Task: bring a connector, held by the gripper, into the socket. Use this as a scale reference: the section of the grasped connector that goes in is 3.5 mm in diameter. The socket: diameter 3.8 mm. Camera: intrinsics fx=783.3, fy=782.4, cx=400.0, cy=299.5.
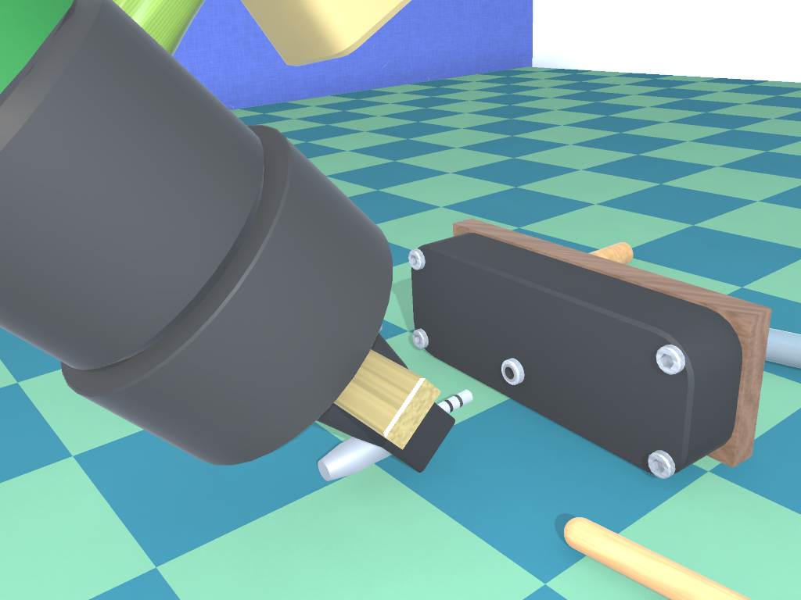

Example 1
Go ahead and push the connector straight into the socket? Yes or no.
No. Tilt the connector's rear end 4° up in the image, pivoting on its leading end. Shift the connector 0.0014 m up in the image and 0.0015 m away from the camera. Then slide it straight in.

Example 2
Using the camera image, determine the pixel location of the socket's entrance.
[509, 373]

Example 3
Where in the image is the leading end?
[469, 394]

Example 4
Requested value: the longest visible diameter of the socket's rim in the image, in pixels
13

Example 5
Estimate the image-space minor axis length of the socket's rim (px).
8

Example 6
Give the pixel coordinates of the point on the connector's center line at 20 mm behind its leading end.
[413, 424]

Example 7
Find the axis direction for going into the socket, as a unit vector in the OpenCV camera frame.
[0.81, -0.26, 0.52]

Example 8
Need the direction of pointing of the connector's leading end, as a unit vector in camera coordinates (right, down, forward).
[0.78, -0.32, 0.54]

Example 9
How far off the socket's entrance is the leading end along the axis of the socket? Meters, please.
0.0164 m

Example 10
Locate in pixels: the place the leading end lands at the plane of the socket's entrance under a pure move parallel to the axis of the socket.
[514, 376]

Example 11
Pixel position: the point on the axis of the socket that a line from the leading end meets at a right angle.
[465, 391]
